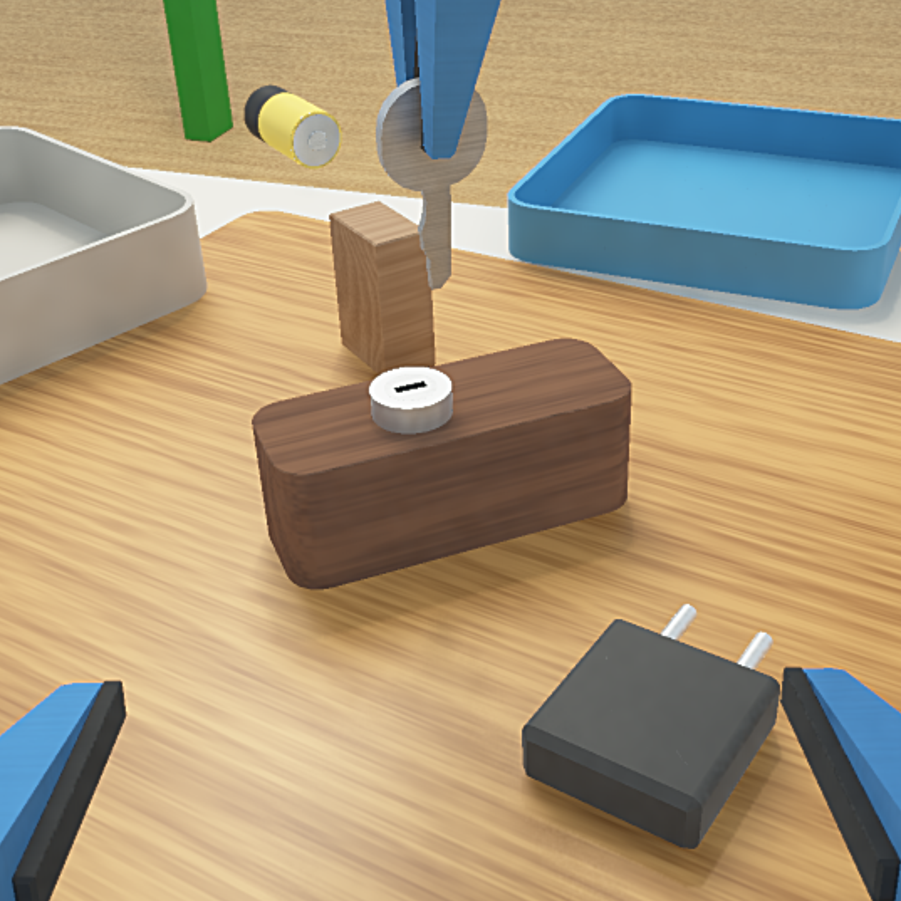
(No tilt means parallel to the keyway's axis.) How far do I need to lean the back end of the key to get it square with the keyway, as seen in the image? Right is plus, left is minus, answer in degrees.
-2°
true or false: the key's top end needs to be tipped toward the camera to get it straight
false
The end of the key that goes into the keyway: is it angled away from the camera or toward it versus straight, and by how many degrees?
Away from the camera, 5°
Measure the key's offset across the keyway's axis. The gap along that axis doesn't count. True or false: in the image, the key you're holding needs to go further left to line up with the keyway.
True
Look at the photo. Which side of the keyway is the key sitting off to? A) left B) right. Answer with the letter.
B
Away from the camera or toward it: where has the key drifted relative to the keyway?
Toward it
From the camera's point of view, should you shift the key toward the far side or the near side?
The far side
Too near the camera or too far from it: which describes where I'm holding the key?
Too near the camera.
